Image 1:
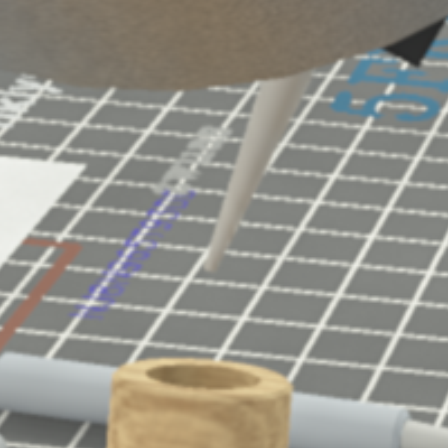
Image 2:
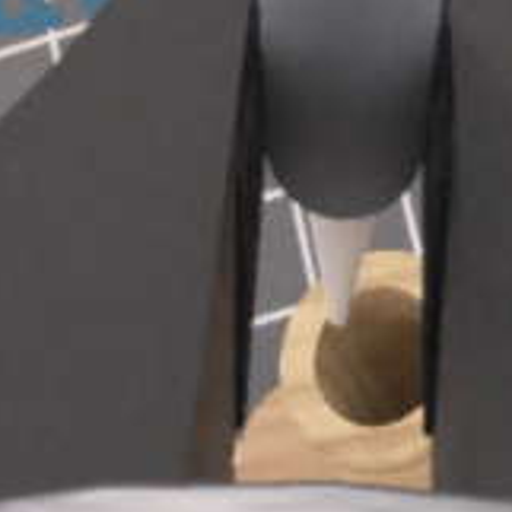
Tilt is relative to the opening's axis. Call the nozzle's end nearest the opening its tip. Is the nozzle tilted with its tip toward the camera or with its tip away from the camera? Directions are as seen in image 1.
It's tilted 9° with its tip away from the camera.
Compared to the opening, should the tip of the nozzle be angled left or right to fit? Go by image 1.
Right.
